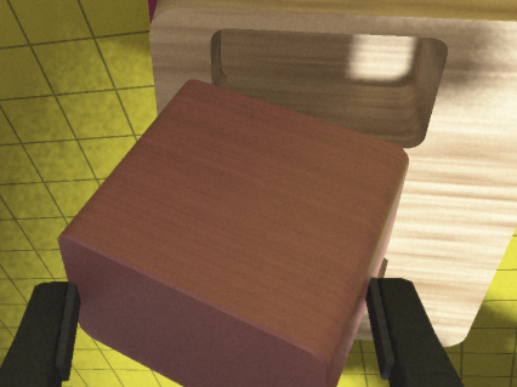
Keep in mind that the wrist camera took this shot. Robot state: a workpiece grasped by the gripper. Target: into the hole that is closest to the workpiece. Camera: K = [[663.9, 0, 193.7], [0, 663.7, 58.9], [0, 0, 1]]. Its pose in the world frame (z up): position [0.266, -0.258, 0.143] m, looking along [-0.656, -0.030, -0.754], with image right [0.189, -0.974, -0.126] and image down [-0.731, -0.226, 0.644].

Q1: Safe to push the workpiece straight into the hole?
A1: No. Swing the workpiece's tail end 21° right and 3° to the far side, pivoting on its leading end. Shift the workpiece 7.9 mm right and 7.7 mm to the near side. Then slide it straight in.

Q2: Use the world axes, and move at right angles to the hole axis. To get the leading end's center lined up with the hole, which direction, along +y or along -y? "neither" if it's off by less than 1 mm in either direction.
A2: -y

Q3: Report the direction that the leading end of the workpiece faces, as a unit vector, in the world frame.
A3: [0.05, -0.35, -0.93]

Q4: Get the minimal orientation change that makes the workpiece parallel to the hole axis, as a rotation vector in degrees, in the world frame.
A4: [21, 3, 0]

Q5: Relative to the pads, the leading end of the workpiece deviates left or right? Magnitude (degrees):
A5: 28° right

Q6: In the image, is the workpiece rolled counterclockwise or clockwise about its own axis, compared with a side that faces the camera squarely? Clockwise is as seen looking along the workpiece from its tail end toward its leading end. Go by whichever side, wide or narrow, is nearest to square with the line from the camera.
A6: counterclockwise

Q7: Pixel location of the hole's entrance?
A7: [321, 91]

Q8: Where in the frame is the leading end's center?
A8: [285, 163]

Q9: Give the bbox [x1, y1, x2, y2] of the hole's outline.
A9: [209, 27, 452, 149]

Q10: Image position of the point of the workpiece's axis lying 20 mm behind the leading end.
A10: [248, 230]

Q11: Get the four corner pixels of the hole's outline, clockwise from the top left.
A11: [209, 27], [452, 38], [421, 149], [213, 135]

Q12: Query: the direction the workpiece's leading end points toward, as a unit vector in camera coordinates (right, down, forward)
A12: [0.47, -0.56, 0.68]

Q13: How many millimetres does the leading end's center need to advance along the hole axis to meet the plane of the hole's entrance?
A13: 15.3 mm

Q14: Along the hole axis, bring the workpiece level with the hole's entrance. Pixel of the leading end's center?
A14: [287, 115]

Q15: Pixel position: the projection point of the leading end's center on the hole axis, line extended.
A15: [322, 140]
